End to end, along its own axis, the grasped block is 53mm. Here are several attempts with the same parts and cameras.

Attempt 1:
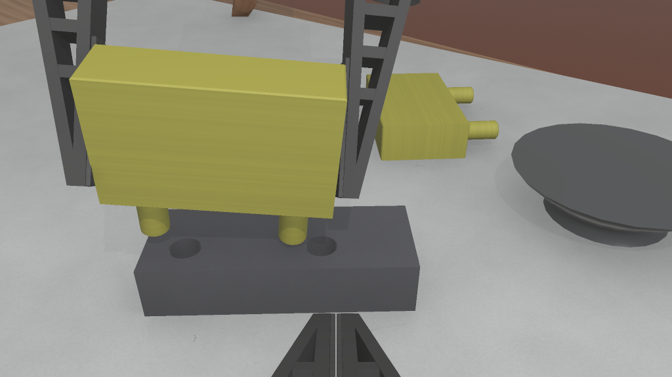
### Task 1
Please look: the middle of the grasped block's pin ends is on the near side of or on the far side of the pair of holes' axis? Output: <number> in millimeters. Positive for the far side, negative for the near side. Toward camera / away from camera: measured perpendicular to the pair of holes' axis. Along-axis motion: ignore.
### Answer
+4.1
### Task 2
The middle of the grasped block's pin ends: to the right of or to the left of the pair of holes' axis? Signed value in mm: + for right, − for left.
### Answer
-7.8
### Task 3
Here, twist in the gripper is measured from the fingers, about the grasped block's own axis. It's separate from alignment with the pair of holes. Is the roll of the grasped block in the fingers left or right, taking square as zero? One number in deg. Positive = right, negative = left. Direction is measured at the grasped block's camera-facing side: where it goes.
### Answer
-5
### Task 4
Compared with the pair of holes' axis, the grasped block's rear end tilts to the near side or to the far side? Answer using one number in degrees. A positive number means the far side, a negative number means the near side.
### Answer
-9
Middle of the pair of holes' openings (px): (253, 247)
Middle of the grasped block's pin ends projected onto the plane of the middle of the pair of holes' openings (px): (225, 242)

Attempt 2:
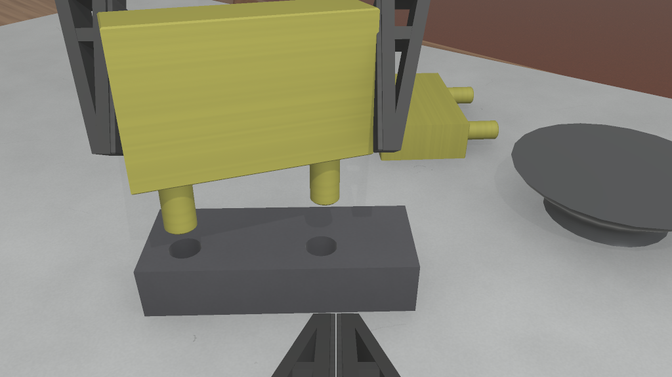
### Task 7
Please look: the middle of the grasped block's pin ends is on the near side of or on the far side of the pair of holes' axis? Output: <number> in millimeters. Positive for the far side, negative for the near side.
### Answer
-5.5
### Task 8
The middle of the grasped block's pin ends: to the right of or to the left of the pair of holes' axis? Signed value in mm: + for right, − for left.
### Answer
+1.7
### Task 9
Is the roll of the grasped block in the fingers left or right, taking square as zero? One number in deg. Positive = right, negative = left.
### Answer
+21
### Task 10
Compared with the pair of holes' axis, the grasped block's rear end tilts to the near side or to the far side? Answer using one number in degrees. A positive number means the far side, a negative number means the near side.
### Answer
+4
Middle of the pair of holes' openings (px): (253, 247)
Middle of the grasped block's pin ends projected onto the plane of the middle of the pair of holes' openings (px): (260, 258)

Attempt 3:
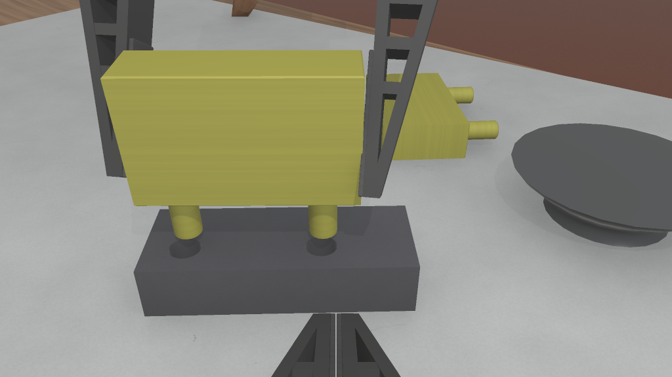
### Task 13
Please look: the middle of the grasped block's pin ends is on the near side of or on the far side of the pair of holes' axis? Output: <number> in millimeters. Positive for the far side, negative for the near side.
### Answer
+3.8
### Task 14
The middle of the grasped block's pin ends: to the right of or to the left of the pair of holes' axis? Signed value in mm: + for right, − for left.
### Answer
+1.2
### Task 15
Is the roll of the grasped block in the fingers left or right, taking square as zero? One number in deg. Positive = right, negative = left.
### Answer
+9
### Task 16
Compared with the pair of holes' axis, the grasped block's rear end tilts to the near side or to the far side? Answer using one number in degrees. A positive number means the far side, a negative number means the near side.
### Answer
-3
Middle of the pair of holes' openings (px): (253, 247)
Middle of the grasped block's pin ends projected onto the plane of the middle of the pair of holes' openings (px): (256, 238)

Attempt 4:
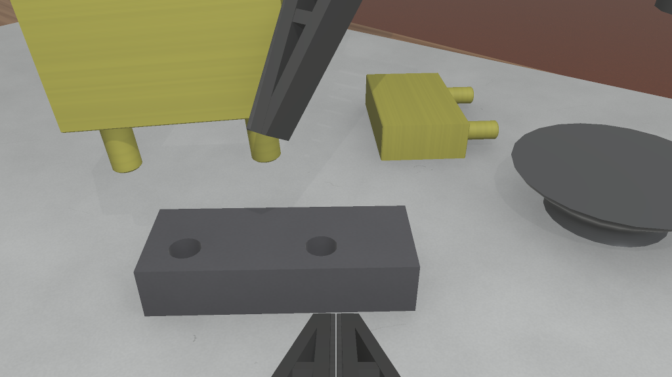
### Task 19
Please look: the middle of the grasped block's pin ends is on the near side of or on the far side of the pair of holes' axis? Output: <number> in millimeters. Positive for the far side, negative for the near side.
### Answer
+12.4
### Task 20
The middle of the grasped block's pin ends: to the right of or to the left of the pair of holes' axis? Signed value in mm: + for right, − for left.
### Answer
-12.9
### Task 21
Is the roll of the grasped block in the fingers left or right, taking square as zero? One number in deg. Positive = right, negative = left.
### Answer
+29
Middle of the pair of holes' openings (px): (253, 247)
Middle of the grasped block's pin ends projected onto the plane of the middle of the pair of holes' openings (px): (207, 228)

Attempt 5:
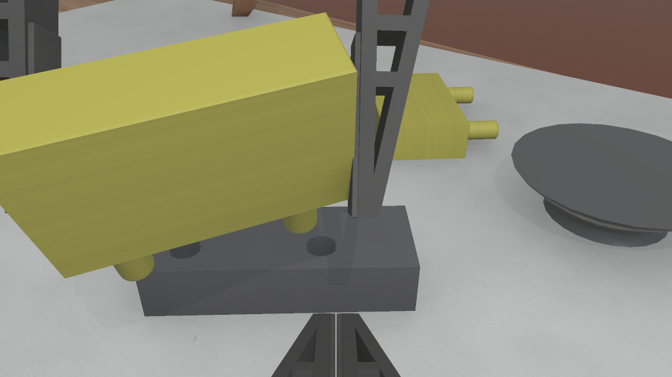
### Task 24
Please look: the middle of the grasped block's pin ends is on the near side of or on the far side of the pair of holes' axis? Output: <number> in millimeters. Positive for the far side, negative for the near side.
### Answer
-21.3
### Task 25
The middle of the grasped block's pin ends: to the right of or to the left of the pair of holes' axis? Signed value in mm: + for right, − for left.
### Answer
-8.3
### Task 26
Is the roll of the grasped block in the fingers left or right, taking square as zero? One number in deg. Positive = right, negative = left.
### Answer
+18
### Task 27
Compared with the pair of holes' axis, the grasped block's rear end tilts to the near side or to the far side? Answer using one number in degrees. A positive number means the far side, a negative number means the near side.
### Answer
-21
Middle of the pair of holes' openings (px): (253, 247)
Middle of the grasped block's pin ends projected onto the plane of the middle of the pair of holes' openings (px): (228, 301)
